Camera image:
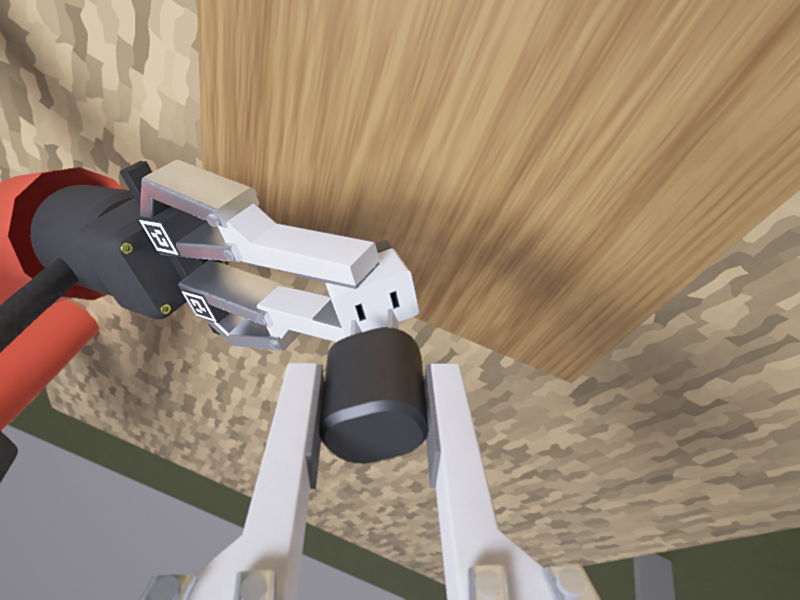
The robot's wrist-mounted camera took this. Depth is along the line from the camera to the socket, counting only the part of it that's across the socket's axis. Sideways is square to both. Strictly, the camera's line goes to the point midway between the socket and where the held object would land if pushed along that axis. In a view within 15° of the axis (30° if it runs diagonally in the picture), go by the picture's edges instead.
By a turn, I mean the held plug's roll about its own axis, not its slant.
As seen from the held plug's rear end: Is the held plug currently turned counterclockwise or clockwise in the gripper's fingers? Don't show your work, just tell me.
counterclockwise
